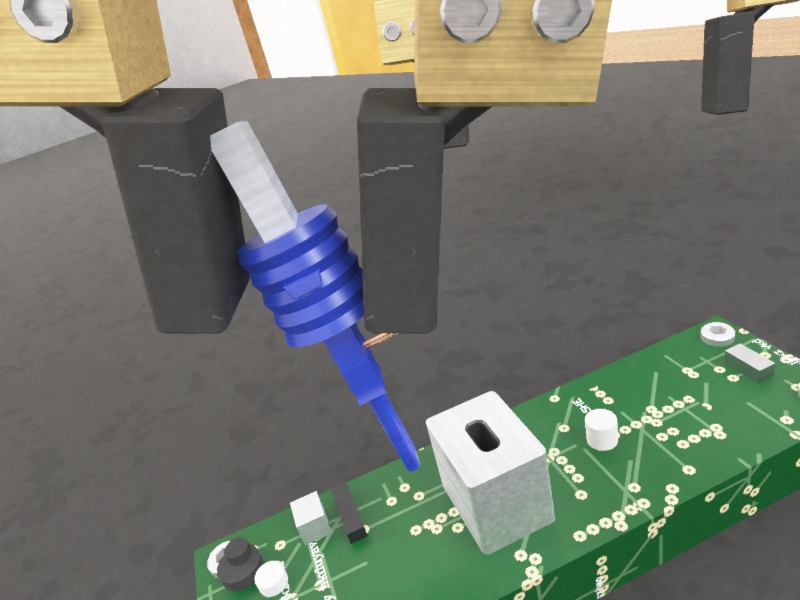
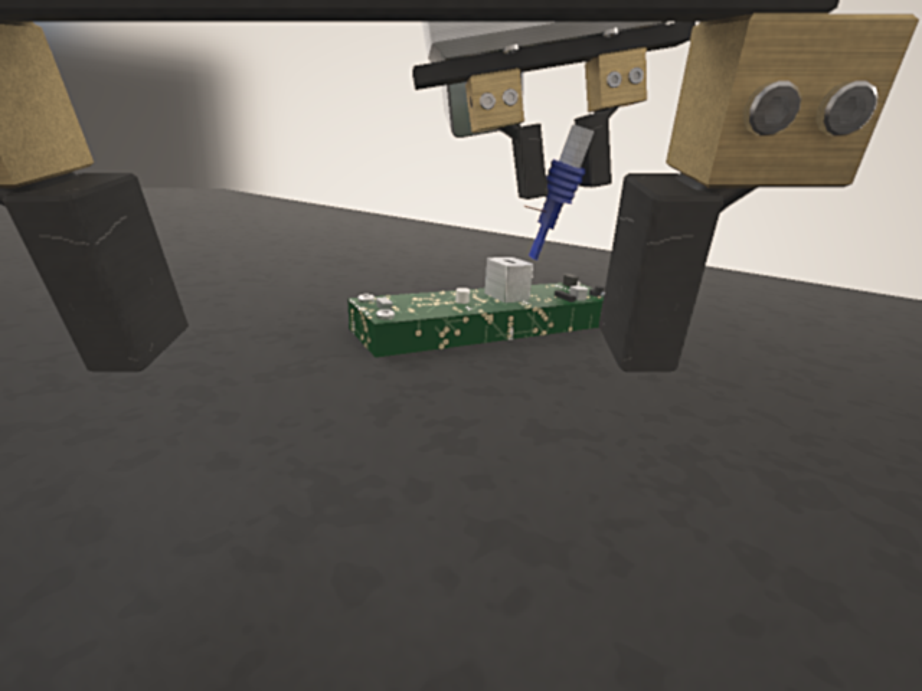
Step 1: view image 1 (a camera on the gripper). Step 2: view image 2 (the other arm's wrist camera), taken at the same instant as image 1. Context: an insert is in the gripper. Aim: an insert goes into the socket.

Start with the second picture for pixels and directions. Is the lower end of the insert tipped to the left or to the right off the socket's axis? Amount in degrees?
Left, 15 deg
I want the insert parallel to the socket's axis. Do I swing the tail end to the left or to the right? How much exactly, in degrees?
Left, 15 deg
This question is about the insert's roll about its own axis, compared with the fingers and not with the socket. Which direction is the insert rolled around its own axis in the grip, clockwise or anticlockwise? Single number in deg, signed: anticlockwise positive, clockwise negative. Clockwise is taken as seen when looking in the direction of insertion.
9
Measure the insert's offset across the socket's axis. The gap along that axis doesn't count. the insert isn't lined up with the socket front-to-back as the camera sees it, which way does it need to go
forward, toward the camera
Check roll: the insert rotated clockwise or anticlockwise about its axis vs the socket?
Clockwise
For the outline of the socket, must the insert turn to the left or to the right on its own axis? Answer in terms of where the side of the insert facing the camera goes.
Right
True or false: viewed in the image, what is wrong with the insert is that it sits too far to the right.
True
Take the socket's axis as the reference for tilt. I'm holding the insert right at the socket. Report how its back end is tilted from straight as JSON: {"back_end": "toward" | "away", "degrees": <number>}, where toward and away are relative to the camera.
{"back_end": "toward", "degrees": 5}
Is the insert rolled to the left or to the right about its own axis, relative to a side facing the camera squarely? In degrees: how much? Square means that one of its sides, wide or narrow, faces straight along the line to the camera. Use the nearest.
Can't tell exactly from this view: somewhere between 11 deg right and 59 deg right. I'd look again from closer, or from another side.
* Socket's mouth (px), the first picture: [482, 435]
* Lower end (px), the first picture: [411, 459]
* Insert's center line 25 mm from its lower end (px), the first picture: [331, 315]
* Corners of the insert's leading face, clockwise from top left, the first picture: [402, 452], [415, 446], [421, 467], [408, 474]
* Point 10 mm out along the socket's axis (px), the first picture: [471, 383]
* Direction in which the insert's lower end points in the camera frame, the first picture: [0.43, 0.84, 0.32]
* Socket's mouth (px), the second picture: [509, 261]
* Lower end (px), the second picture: [533, 257]
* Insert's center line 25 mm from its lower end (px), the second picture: [555, 197]
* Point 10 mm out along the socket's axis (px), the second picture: [512, 236]
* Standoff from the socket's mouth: 1.2 mm
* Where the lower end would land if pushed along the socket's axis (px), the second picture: [532, 260]
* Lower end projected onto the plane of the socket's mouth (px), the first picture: [413, 465]
